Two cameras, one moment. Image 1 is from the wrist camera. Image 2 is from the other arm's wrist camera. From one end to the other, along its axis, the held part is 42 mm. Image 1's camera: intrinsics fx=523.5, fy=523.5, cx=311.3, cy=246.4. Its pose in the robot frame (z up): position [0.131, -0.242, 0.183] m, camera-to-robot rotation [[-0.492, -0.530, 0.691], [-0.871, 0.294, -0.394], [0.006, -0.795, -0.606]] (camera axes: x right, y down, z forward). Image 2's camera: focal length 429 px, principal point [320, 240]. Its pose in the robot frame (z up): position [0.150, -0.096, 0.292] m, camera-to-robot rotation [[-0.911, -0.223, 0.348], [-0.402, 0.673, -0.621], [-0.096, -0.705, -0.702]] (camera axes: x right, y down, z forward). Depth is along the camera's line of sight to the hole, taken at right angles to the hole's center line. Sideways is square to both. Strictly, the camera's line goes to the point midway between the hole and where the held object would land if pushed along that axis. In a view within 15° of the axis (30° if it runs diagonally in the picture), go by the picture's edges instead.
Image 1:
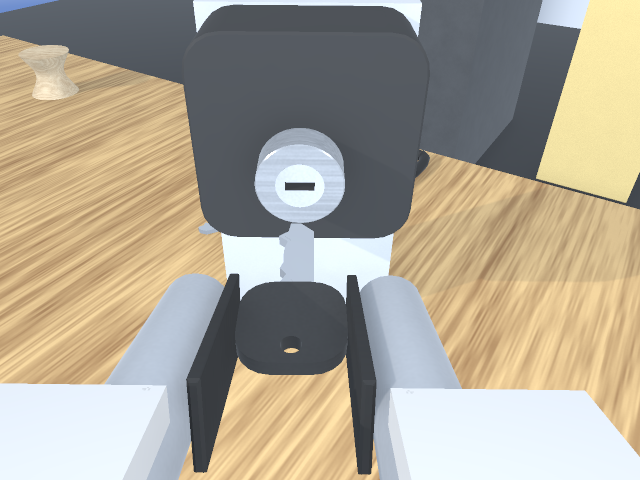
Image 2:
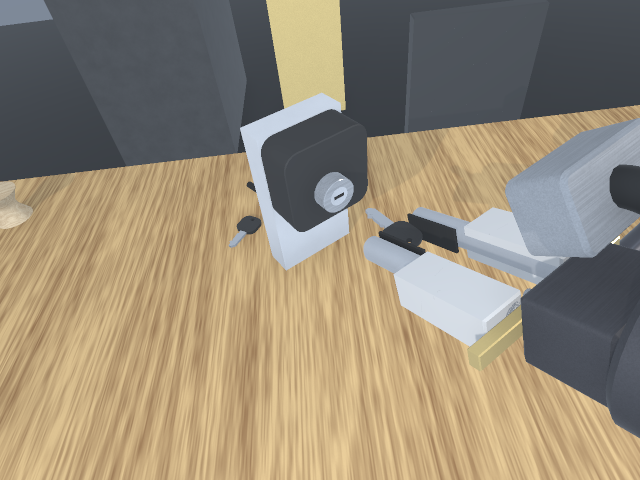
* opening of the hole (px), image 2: [339, 196]
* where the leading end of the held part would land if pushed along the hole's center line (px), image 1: [299, 168]
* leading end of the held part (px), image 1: [296, 227]
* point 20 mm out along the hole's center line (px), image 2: [357, 210]
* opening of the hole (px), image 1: [299, 186]
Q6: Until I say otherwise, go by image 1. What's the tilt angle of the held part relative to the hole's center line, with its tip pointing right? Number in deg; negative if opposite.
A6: -0.6
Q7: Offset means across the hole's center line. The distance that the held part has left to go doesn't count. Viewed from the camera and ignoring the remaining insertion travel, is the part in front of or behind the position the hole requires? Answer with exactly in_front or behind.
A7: in_front
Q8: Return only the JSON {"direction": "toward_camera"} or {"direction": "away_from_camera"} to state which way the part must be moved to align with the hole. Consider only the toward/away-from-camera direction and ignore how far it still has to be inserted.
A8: {"direction": "away_from_camera"}
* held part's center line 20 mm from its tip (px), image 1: [293, 285]
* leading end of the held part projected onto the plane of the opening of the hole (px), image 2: [338, 189]
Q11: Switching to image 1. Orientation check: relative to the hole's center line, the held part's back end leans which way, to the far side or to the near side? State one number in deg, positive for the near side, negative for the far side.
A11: -1.4
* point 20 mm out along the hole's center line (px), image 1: [297, 226]
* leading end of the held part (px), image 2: [366, 210]
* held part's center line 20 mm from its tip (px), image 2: [388, 226]
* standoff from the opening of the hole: 29.0 mm
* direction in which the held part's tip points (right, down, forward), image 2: [-0.60, -0.54, 0.59]
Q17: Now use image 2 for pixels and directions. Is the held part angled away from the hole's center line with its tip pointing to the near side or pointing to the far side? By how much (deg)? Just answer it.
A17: near side, 1.5°
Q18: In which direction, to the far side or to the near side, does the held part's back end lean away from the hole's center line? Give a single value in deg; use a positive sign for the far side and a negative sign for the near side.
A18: +1.5
